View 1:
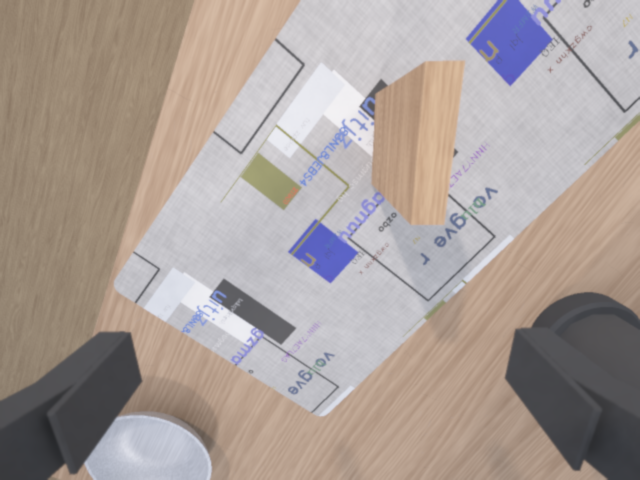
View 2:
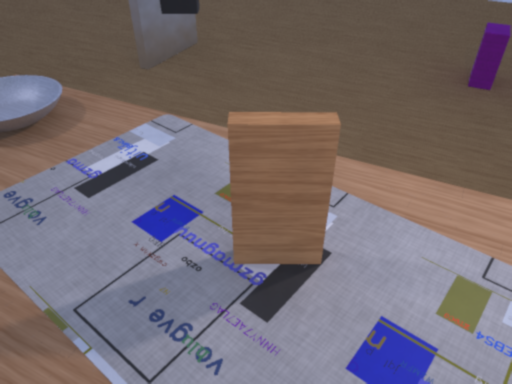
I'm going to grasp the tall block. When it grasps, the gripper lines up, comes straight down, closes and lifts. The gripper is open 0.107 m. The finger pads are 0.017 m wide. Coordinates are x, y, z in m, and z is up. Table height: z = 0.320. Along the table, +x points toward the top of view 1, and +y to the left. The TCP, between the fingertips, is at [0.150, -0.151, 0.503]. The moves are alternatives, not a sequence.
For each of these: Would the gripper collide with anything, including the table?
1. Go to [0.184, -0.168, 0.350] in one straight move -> Yes
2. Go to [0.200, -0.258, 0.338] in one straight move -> Yes
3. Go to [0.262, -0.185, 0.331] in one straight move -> Yes
